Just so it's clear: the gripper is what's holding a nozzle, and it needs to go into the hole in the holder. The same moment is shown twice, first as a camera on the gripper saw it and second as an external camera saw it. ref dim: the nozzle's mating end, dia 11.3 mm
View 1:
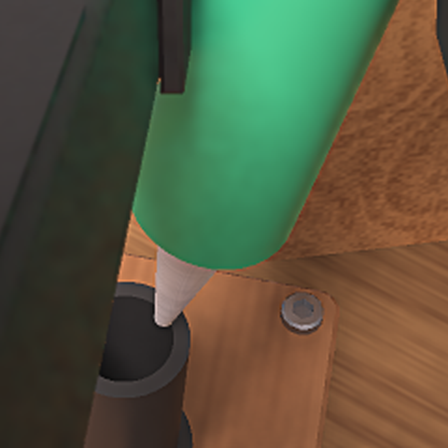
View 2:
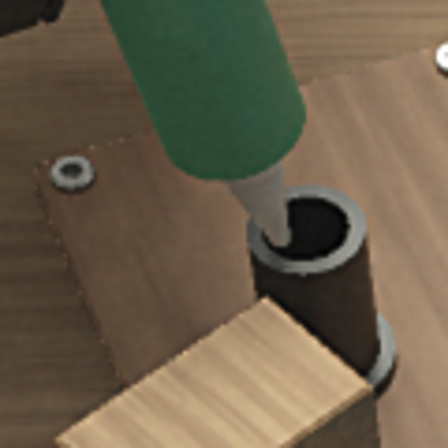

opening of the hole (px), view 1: [124, 337]
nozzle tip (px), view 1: [163, 318]
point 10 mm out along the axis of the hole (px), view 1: [128, 290]
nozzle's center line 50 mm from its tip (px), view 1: [270, 49]
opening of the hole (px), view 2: [305, 228]
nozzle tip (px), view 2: [280, 240]
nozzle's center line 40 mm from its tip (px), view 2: [204, 51]
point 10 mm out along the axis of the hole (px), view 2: [298, 178]
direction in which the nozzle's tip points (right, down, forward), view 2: [0.08, 0.54, 0.84]
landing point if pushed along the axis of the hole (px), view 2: [282, 250]
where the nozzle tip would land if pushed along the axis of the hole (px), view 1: [162, 327]

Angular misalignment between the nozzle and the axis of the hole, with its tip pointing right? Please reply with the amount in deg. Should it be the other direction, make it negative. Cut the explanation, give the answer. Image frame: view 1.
-9

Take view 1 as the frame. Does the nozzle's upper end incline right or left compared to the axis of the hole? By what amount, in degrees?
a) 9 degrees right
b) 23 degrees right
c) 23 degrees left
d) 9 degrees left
a

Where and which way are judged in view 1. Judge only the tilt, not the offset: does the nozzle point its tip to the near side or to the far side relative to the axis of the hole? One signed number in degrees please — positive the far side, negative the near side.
0

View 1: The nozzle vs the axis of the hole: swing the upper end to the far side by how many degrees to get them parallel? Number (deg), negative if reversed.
0

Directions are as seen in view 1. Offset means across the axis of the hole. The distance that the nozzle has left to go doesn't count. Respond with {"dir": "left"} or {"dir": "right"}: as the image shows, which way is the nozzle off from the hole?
{"dir": "right"}

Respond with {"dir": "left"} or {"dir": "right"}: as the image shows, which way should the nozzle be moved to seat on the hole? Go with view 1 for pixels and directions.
{"dir": "left"}

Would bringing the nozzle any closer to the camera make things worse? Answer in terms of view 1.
No

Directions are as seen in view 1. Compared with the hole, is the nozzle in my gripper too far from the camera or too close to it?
It's too far from the camera.

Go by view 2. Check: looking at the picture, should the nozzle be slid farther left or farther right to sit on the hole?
Farther right

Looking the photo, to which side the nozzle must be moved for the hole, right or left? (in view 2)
Right
